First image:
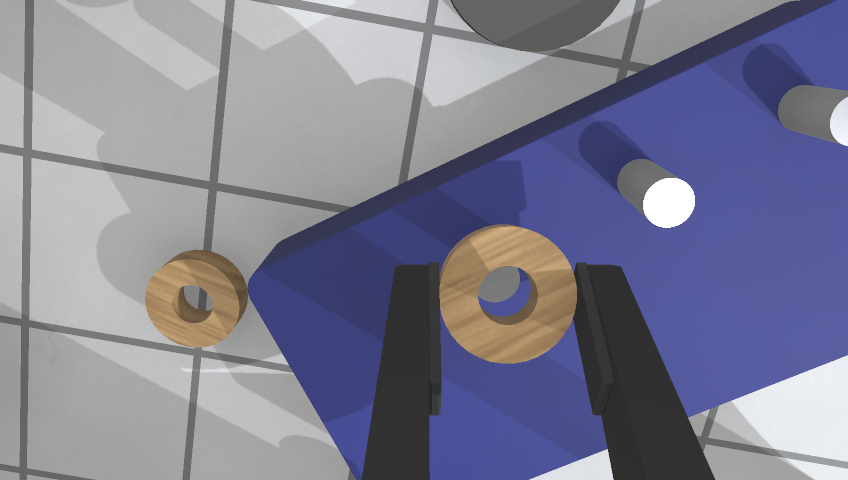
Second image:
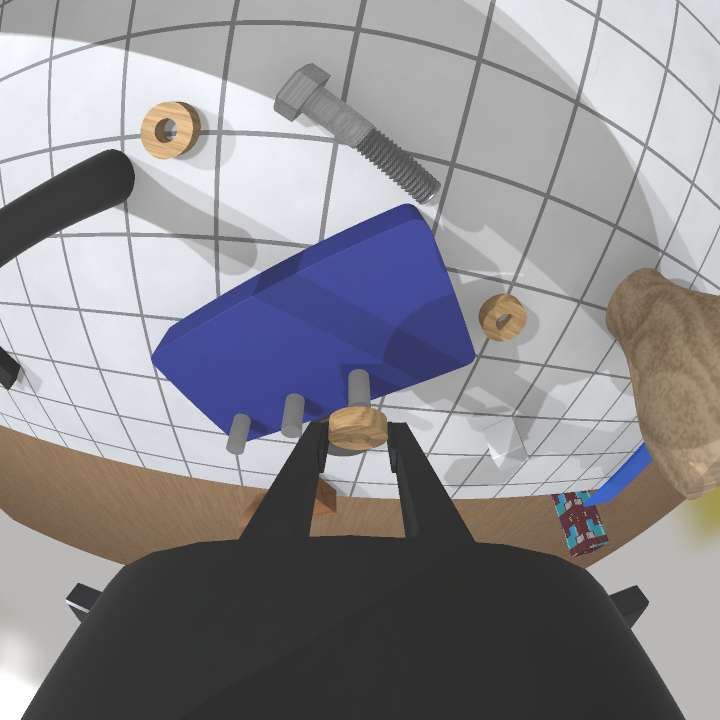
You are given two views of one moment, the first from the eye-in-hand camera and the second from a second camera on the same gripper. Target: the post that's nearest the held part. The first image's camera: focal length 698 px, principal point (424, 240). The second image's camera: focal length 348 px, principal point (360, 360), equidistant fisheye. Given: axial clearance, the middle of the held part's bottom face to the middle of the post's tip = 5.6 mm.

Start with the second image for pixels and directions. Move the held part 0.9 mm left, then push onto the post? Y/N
No. That move goes the wrong way. Tilt the held part's rear end 12.6° to the near side, pivoting on its leading end. Shift the held part 0.9 mm right. Then slide it straight on.
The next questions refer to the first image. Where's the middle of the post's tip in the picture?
(495, 279)
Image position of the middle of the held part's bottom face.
(502, 288)
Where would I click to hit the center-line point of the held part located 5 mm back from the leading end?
(505, 292)
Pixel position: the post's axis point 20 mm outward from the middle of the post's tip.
(504, 321)
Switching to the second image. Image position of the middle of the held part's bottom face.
(358, 420)
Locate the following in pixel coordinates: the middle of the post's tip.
(359, 409)
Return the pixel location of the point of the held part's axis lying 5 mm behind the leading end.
(358, 431)
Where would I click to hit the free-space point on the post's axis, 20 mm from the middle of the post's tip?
(361, 448)
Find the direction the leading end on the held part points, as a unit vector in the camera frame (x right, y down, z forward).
[0.00, -0.80, 0.60]
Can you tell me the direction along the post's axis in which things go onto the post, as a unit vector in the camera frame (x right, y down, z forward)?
[-0.03, -0.64, 0.76]
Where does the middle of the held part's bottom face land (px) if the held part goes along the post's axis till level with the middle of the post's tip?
(357, 409)
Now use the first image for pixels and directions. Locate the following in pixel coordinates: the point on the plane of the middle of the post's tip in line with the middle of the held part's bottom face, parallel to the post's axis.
(500, 278)
